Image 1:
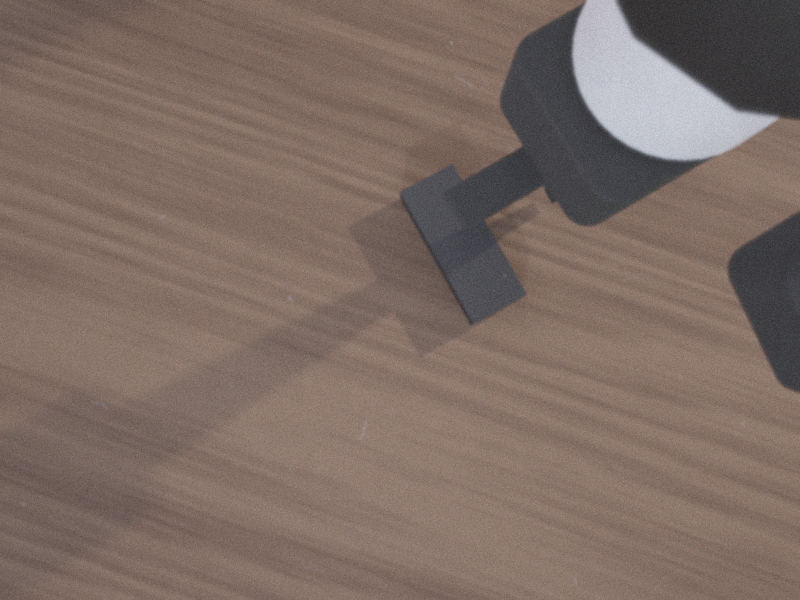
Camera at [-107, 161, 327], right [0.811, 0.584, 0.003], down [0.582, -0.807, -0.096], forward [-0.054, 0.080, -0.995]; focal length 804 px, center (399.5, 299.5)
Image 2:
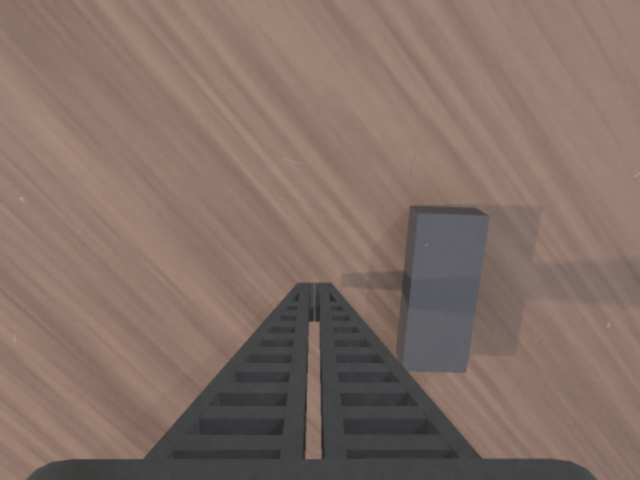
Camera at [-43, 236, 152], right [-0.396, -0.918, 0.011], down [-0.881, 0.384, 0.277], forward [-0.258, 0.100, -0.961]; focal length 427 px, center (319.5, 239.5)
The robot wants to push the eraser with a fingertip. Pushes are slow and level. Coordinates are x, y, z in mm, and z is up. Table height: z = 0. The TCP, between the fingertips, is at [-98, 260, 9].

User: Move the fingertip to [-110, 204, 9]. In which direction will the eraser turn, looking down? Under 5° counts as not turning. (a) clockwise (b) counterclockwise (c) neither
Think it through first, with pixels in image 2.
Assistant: The push goes from [314, 289] to [473, 259].
In image 2, it goes mostly right.
The center of mass is at [438, 290].
The push's line passes above the center of mass.
Pushing right, above the center of mass, turns it clockwise.
Answer: a

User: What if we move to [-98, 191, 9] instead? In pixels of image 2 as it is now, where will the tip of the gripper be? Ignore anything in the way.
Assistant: [499, 213]

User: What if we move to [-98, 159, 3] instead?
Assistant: [580, 174]

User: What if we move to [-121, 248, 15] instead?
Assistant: [369, 339]
